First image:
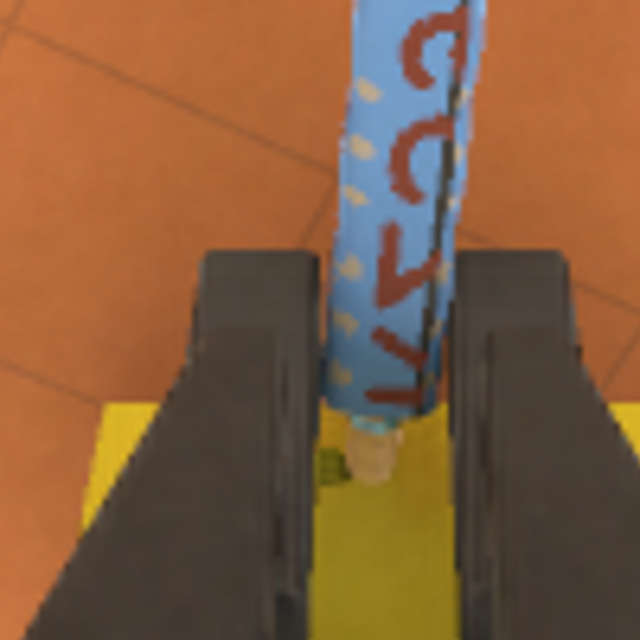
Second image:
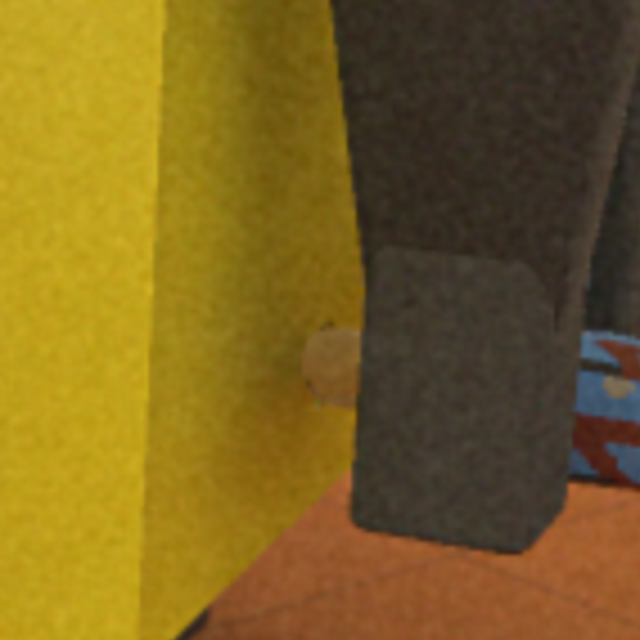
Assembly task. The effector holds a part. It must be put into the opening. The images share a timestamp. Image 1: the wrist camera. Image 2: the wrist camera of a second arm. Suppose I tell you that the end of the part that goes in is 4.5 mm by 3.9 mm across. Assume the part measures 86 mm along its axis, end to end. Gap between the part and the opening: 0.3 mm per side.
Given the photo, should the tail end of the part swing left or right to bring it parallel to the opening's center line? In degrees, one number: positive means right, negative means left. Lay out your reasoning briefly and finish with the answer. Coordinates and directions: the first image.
Leading end at x=369, y=473
30 mm back along its center line: x=407, y=120
If it were straight, that would be at x=368, y=119
The difference has a component of 39.3 px right
At about 14.22 px/mm, that's 39.3 / 14.22 = 2.8 mm
Its tail end leans asin(2.8 / 30) = 5° that way, so its leading end points left
So: -5
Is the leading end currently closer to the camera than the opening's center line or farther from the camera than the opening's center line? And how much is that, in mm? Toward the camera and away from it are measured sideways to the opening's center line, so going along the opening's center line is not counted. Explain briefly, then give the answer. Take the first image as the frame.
The first image: leading end at x=369, y=473, opening at x=328, y=468
The second image: leading end at x=311, y=356, opening at x=323, y=358
Let g be the gap along the axis, d the offset away from the first image's camera, and s the offset to the right in the first image
s ≈ 3.1 mm
In the first image it looks -0.4 mm out along the axis: 0.82 g + 0.57 d - 0.01 s = -0.4
In the second image it looks 0.0 mm across the axis (down is positive): 0.94 d + 0.34 s = 0.0
Solving: g = 0.3 mm, d = -1.1 mm
So: 1.1 mm closer
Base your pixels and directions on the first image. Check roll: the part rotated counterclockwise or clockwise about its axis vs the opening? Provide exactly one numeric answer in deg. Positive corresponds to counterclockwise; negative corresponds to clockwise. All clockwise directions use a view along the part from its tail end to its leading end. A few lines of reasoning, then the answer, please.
Across its leading end, its midline runs from x=351, y=471 to x=387, y=474
Matched to the opening, that would run from x=351, y=471 to x=387, y=474
So it's rolled about 0°
So: 0
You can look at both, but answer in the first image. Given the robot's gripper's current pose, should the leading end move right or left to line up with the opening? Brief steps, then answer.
Leading end at x=369, y=473, opening at x=328, y=468
Gap along the axis ≈ 0.3 mm
Pushed straight in, it lands at x=369, y=476
Its miss has a component of 40.7 px right
Scale that way ≈ 13.0 px/mm
Offset = 40.7 / 13.0 = 3.1 mm
So: Left
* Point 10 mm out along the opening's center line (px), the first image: x=327, y=357
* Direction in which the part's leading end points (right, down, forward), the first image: [-0.09, 0.89, 0.45]
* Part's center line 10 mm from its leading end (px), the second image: x=473, y=386
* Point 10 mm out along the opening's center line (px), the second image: x=487, y=383
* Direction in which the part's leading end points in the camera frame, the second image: [-0.87, -0.21, 0.45]
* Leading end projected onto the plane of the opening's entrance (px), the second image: x=307, y=355
